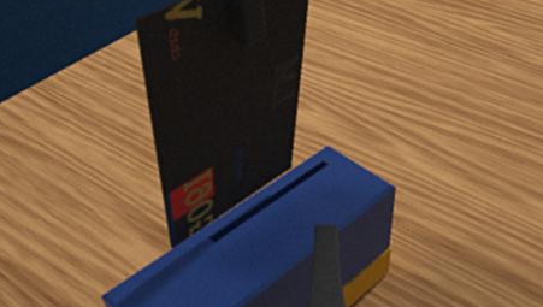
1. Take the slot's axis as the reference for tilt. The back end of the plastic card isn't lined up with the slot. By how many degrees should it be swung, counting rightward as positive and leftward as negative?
-6°
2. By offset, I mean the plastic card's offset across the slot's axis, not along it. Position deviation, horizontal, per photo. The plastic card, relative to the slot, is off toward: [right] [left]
Left
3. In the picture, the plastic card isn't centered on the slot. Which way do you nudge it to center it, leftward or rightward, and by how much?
Rightward, 14 mm
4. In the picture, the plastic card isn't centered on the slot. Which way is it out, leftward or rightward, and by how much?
Leftward, 14 mm
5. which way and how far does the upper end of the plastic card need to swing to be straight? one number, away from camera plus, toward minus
+7°
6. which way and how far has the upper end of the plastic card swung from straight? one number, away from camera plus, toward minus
-7°
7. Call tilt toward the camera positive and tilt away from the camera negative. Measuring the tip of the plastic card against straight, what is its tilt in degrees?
-7°
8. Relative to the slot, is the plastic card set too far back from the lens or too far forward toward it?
Too far forward toward the lens, 7 mm.
